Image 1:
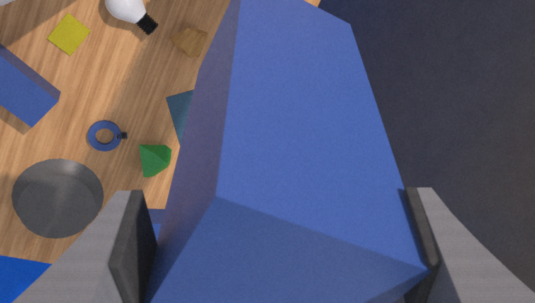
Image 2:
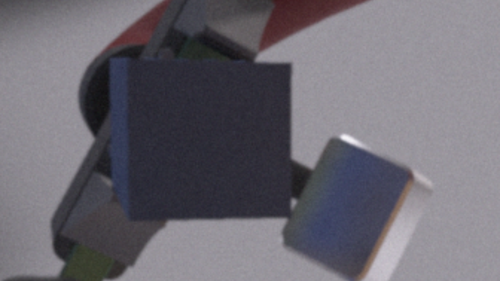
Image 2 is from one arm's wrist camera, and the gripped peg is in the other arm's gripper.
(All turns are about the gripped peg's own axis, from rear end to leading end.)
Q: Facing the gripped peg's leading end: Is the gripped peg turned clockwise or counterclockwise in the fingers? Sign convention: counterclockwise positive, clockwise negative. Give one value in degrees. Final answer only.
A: +28
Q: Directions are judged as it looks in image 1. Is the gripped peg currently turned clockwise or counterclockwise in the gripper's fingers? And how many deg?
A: clockwise, 28°
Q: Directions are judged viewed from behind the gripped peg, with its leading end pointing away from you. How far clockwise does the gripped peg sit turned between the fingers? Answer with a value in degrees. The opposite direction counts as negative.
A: +28
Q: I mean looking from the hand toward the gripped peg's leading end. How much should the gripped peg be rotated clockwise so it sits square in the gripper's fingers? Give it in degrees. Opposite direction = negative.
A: -28
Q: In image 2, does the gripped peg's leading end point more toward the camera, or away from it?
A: toward
